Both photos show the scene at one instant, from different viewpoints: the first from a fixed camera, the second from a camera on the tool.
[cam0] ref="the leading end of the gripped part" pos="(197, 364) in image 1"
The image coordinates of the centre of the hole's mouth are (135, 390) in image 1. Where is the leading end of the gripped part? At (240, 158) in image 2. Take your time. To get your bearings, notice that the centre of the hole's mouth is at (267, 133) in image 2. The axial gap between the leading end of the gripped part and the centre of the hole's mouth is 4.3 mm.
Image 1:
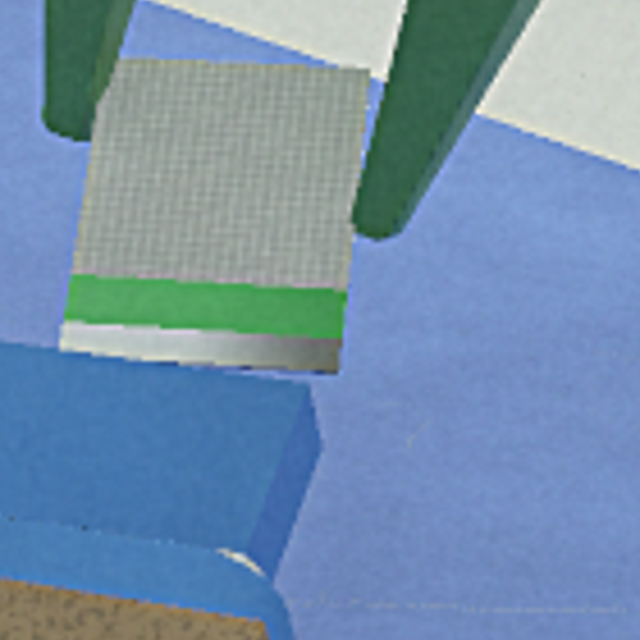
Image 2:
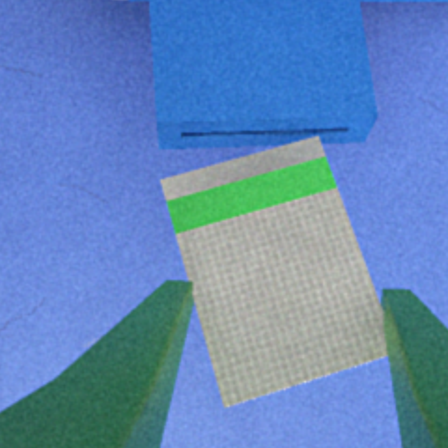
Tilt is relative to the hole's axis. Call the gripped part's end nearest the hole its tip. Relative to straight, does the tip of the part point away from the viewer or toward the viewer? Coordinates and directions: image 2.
away

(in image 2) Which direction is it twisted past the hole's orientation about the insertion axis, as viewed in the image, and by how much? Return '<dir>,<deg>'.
counterclockwise,8

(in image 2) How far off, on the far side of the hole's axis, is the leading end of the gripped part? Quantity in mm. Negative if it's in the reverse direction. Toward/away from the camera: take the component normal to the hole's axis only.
-0.5
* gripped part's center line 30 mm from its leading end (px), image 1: (228, 127)
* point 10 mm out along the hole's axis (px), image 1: (166, 313)
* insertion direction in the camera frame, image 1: [-0.37, 0.74, -0.57]
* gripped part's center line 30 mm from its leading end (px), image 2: (294, 325)
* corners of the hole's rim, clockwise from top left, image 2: (182, 133), (349, 128), (347, 132), (182, 138)
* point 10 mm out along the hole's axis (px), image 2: (273, 187)
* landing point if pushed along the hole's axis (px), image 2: (238, 134)
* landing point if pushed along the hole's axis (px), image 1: (184, 398)

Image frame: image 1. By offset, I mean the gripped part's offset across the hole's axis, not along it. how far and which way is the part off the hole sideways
4.6 mm right

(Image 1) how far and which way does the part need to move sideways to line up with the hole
4.6 mm left
